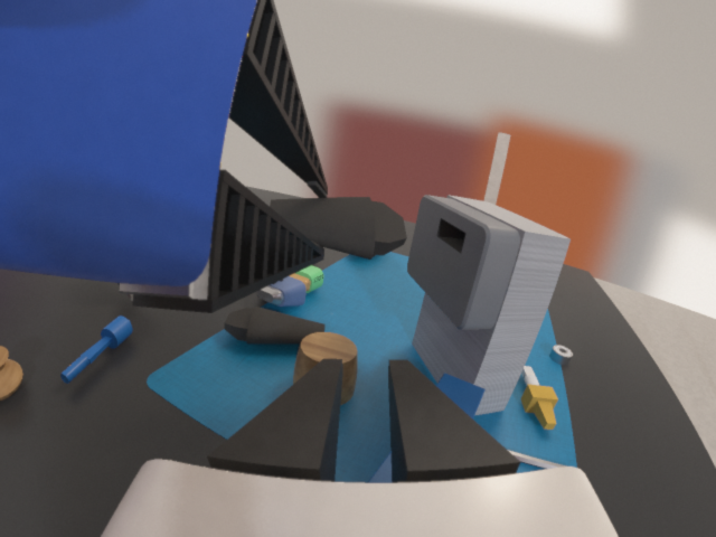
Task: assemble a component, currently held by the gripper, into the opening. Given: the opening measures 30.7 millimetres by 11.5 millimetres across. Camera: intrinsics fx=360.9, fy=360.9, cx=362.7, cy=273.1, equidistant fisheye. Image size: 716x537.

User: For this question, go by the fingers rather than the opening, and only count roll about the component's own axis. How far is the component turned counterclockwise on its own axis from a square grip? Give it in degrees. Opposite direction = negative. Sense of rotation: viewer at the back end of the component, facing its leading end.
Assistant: 31.3

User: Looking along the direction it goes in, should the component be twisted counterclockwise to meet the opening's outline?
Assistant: Yes.

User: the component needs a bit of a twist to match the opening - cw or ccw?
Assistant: ccw

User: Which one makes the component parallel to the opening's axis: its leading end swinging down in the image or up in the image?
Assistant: Up

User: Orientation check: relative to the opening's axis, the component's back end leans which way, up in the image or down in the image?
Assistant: Up

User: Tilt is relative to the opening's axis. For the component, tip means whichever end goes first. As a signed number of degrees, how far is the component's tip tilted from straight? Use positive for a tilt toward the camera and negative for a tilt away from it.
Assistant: +3.8°

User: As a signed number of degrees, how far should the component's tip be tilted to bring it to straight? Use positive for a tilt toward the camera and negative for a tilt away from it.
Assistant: -3.8°

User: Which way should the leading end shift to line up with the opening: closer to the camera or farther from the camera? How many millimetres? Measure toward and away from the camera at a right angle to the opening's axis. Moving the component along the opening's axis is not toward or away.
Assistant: 6.9 mm closer

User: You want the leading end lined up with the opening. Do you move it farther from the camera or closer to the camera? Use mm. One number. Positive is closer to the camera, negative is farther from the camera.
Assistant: 6.9
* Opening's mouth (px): x=450, y=234
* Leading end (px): x=403, y=230
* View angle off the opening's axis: 59.8 degrees
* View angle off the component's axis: 71.1 degrees
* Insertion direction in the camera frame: [0.96, 0.05, 0.29]
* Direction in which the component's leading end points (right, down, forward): [0.97, 0.09, 0.23]

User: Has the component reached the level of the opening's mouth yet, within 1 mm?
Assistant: No
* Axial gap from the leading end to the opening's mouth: 25.7 mm
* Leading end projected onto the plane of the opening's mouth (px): x=444, y=235
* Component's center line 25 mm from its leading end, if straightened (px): x=359, y=226
